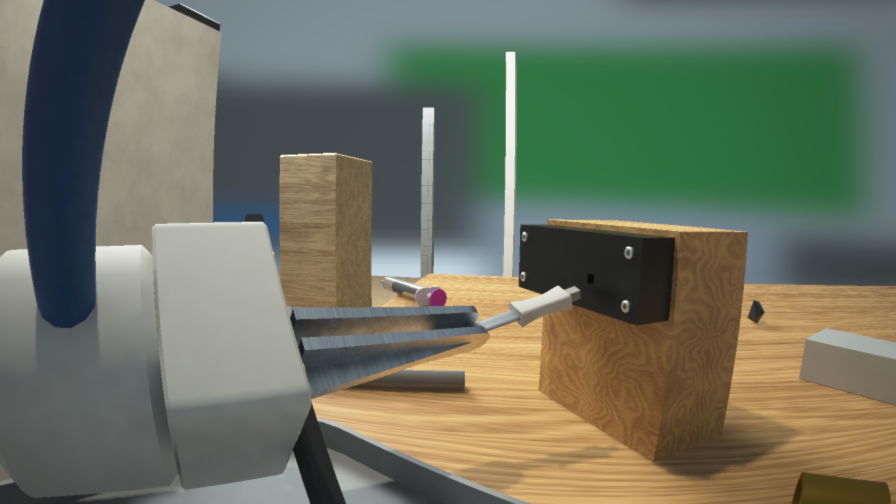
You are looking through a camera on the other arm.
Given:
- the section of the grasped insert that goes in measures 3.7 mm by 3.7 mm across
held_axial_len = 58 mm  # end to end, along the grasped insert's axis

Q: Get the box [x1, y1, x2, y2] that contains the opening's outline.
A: [587, 273, 594, 285]

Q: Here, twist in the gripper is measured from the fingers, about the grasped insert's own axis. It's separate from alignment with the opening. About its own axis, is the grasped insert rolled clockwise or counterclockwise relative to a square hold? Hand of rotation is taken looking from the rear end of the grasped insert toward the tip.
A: Counterclockwise

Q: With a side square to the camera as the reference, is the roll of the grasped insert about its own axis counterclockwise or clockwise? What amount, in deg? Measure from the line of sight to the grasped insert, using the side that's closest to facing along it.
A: Can't tell exactly from this view: somewhere between 68 degrees clockwise and 29 degrees clockwise. I'd look again from closer, or from another side.

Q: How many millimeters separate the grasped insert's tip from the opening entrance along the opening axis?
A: 4.5 mm

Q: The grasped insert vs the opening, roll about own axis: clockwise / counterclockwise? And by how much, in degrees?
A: Hard to tell from this view: somewhere between 37 degrees clockwise and 2 degrees counterclockwise. I'd look again from closer, or from another side.

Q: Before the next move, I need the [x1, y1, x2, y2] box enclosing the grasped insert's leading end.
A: [574, 286, 580, 298]

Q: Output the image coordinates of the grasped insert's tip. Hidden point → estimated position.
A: (577, 292)

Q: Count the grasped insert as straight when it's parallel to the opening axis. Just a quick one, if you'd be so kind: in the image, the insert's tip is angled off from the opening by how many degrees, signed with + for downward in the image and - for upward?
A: -14°

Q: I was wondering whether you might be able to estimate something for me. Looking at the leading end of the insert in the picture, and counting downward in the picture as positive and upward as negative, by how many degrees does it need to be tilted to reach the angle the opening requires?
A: +14°

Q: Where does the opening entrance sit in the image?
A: (590, 279)

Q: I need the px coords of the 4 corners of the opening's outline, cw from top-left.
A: (587, 273), (594, 274), (593, 285), (587, 283)

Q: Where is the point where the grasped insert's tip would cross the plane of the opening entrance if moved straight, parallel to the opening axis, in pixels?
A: (587, 291)

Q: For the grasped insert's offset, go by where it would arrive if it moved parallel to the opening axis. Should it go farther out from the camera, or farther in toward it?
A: Farther in toward the camera, 2.7 mm.

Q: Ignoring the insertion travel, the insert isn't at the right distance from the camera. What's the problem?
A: It's too far from the camera.

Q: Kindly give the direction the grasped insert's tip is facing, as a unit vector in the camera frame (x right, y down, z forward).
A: [0.93, -0.27, 0.26]

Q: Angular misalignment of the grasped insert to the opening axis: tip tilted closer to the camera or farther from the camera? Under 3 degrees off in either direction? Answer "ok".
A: Closer

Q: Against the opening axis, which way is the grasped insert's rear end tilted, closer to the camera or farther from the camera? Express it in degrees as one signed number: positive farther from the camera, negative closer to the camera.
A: 7

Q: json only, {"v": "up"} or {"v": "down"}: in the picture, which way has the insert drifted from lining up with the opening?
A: {"v": "down"}
